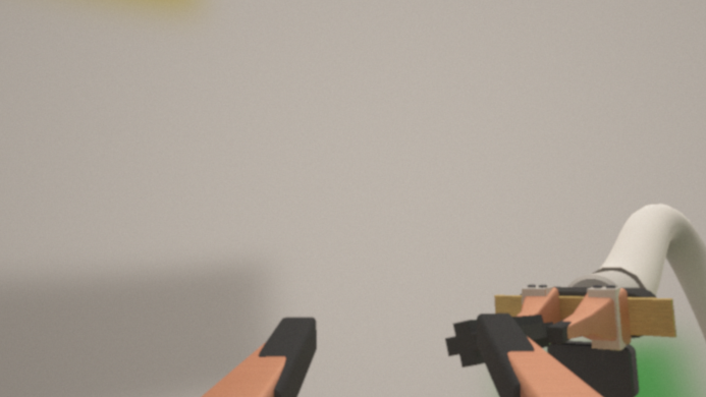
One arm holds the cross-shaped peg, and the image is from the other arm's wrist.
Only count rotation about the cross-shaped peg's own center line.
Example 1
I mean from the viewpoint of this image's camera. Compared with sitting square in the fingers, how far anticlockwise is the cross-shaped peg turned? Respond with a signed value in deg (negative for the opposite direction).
+13.8
